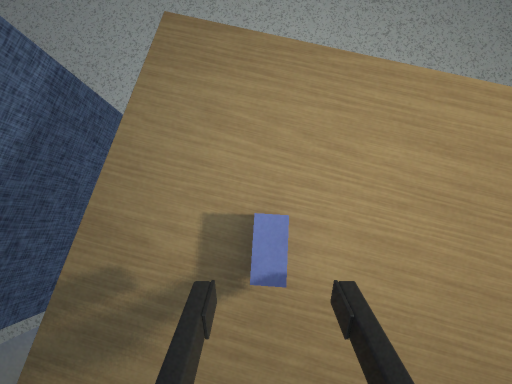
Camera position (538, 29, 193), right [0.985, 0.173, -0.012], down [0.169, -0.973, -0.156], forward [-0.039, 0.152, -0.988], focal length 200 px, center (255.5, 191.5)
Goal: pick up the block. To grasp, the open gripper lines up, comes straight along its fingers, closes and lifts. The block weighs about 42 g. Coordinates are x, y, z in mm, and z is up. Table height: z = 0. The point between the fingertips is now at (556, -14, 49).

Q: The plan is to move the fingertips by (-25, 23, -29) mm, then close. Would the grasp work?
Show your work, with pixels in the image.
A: Open fingertips: (199, 245) and (292, 245)
Their height above the table: 20 mm
Way in: clear.
The fingers overlap it by 18 mm from their tips.
Width at the pads: 27 mm
Once gripped, the pads press on it head-on.
Weight: about 42 g
Center of mass: (268, 247)
The pads can hold that.
Answer: Yes.
